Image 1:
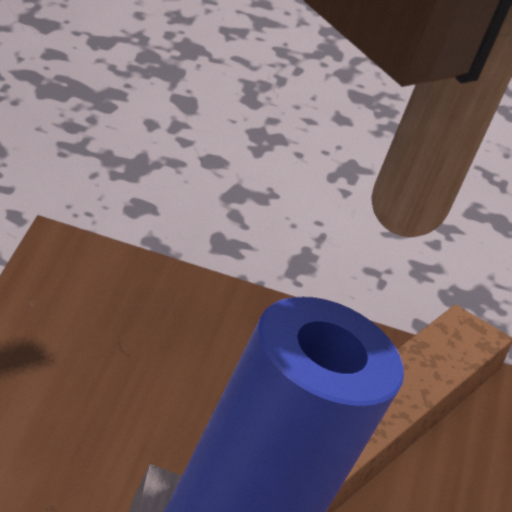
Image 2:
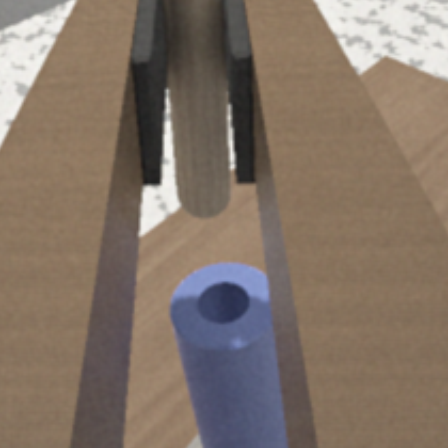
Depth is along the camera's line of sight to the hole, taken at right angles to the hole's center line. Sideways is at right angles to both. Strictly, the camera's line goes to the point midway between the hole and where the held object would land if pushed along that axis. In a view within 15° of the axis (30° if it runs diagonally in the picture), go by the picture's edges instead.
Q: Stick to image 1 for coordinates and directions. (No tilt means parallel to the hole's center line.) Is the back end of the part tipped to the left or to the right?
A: left

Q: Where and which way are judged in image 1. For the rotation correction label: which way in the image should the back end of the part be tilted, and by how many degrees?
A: Right, 4°

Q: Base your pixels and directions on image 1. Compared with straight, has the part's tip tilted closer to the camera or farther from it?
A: Farther from the camera.

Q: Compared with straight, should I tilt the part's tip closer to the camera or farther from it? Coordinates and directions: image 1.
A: Closer to the camera.
